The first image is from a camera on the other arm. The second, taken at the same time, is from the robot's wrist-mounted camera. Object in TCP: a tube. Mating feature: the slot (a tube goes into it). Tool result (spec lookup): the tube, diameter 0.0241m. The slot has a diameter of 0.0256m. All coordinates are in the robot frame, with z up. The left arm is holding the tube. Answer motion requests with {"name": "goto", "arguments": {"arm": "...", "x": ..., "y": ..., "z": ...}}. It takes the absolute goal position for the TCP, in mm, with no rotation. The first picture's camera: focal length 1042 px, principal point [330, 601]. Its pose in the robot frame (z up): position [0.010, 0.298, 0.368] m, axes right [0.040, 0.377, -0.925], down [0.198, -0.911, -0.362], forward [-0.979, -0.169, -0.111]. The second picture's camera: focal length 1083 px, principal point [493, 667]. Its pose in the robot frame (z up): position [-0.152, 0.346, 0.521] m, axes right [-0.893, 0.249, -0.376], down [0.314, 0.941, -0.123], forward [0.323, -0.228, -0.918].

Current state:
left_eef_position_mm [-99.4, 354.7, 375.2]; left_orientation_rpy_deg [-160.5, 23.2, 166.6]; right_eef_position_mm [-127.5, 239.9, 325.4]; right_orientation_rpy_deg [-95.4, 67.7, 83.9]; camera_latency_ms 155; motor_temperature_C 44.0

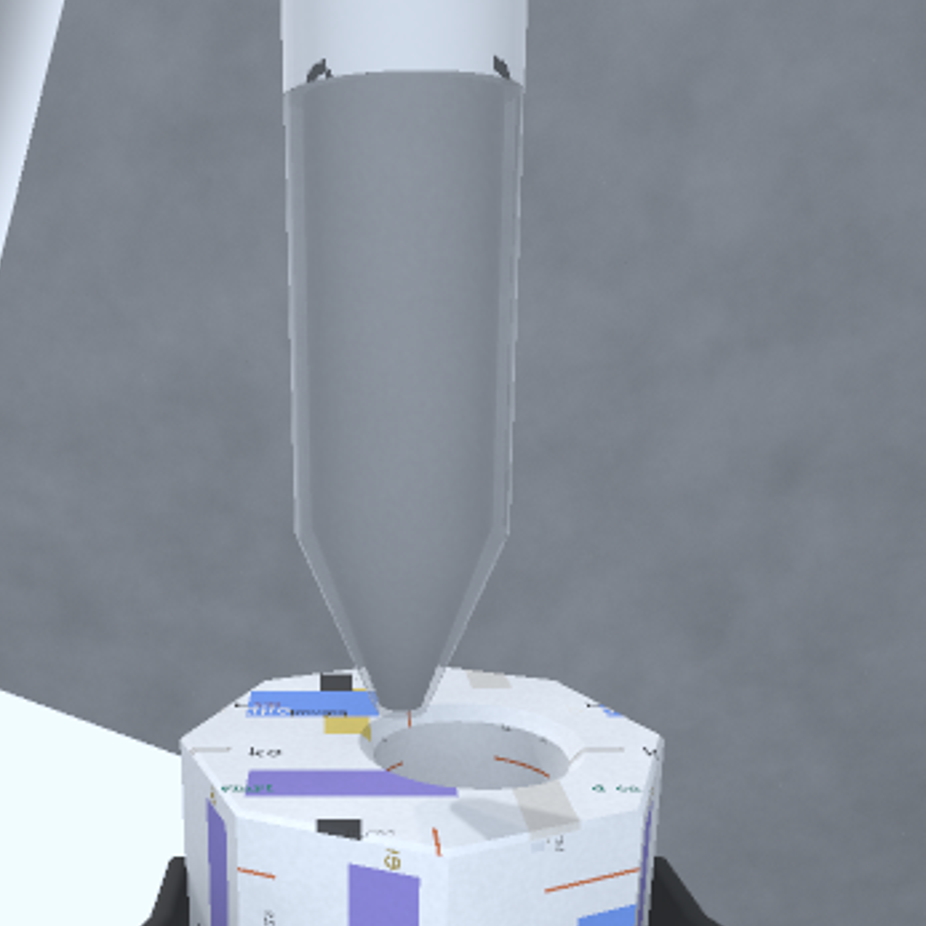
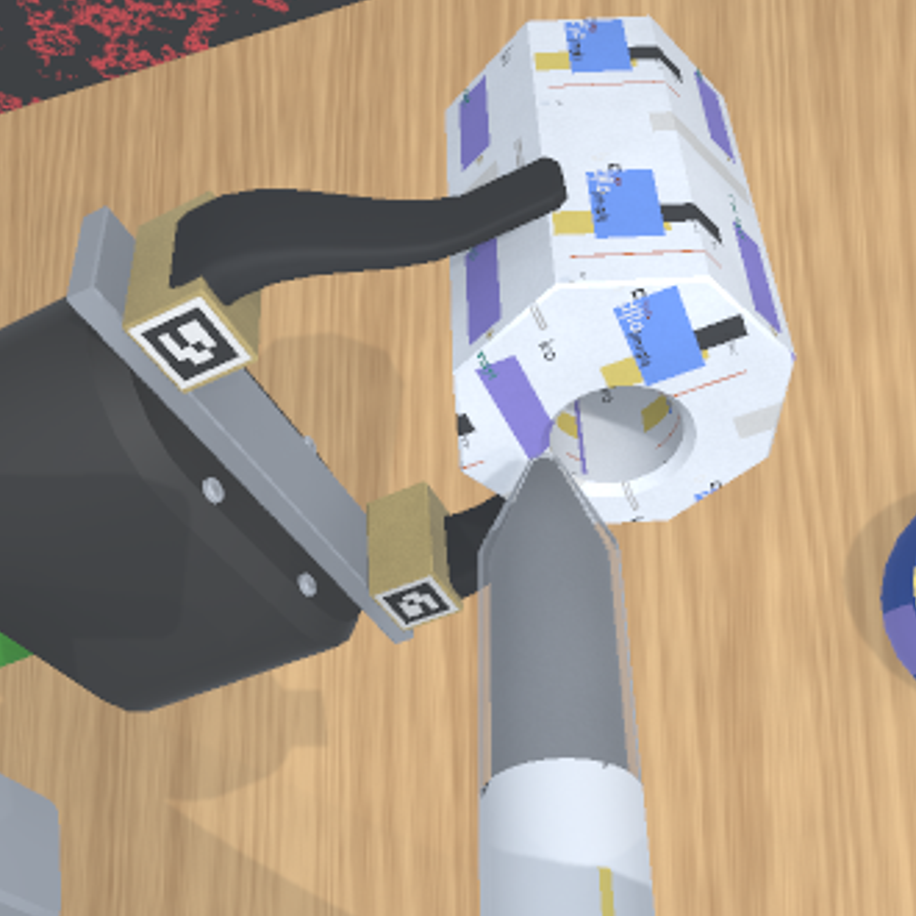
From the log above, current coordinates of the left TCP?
[-99.4, 354.7, 375.2]
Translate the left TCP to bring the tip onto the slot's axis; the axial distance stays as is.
{"name": "goto", "arguments": {"arm": "left", "x": -110.4, "y": 359.3, "z": 365.6}}
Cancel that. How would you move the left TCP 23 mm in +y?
{"name": "goto", "arguments": {"arm": "left", "x": -99.4, "y": 377.7, "z": 375.2}}
